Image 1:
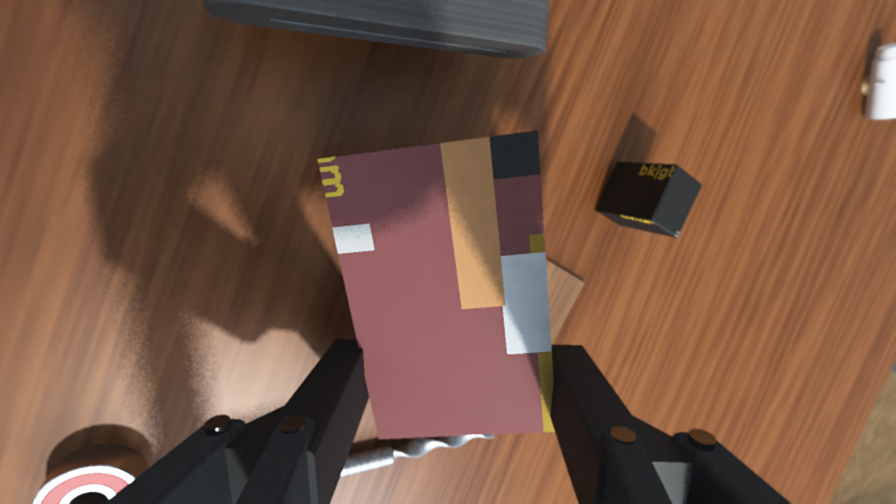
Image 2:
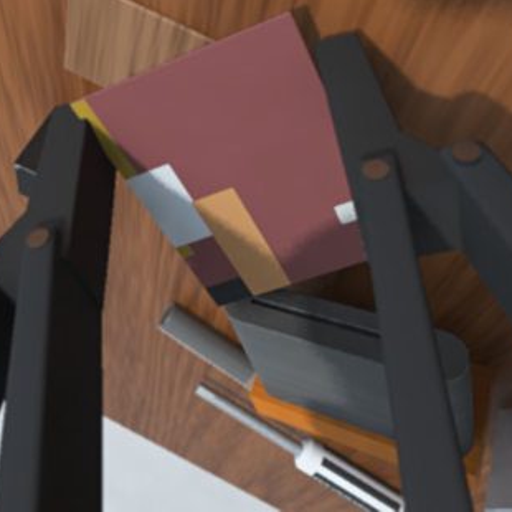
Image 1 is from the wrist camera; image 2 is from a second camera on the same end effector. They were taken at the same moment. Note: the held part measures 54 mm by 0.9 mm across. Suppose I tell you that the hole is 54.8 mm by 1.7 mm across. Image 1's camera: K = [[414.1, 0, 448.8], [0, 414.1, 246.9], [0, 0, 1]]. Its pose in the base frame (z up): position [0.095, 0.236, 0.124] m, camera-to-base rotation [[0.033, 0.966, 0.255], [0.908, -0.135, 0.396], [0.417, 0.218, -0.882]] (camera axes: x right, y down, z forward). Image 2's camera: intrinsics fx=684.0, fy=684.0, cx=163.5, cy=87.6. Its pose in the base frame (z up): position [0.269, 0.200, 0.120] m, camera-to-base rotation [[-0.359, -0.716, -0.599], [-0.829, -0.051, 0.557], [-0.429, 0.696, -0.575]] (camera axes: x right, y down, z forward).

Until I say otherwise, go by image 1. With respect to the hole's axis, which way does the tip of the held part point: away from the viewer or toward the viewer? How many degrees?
toward, 3°

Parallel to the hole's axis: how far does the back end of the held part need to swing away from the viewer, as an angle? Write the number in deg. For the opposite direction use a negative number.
-3

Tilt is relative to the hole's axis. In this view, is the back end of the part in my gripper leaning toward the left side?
No

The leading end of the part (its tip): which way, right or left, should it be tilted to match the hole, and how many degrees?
Right, 9°

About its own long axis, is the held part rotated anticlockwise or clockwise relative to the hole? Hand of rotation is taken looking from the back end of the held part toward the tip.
anticlockwise

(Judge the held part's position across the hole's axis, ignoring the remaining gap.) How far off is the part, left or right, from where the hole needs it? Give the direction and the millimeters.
4.8 mm right

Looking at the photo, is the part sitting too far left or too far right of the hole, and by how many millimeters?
Too far right, 4.8 mm

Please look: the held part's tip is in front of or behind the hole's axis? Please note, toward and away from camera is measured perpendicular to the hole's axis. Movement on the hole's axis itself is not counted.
behind

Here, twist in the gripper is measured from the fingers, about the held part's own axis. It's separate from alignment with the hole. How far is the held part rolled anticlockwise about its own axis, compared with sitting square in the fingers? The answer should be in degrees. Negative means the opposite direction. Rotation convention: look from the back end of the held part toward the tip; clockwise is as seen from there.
3
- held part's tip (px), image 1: (424, 144)
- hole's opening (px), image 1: (404, 37)
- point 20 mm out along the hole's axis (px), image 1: (404, 130)
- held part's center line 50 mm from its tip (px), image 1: (450, 329)
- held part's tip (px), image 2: (304, 279)
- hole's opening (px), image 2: (333, 322)
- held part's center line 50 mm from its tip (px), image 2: (237, 165)
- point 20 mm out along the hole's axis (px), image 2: (322, 288)
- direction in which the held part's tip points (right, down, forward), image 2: [0.44, 0.72, 0.54]
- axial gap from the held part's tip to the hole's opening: 23.2 mm
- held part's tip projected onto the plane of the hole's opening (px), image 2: (317, 319)
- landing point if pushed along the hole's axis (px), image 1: (425, 40)
